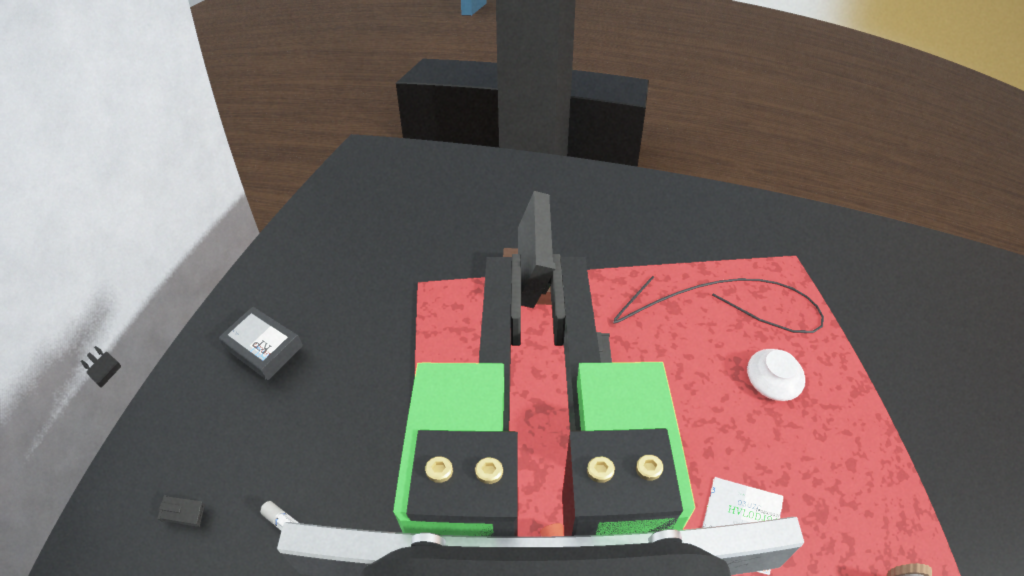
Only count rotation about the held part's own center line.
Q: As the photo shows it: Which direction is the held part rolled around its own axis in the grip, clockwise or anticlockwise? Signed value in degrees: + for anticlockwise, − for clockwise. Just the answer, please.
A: -18
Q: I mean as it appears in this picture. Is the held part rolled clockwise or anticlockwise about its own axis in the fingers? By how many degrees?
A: 18 degrees clockwise
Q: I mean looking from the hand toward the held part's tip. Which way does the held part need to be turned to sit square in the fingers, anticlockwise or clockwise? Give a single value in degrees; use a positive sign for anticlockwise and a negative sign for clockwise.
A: 18
